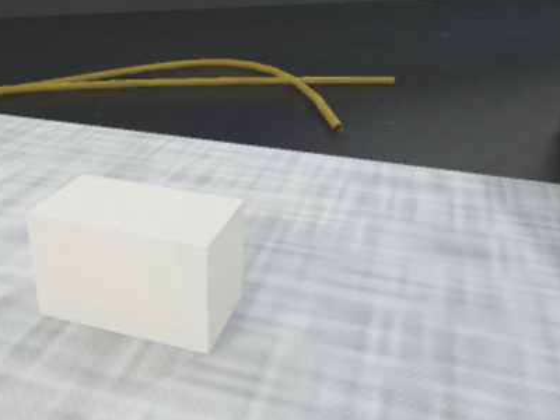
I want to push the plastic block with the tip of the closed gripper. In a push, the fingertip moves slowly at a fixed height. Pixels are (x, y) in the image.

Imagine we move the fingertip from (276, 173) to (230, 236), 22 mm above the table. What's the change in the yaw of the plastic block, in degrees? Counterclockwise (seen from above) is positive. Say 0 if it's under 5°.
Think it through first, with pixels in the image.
In the image, it goes mostly down.
The center of mass is at (140, 257). Projected to the push's height, it's at (139, 235).
The push's line passes right of the center of mass.
Pushing down, right of the center of mass, turns it clockwise.
Answer: -24
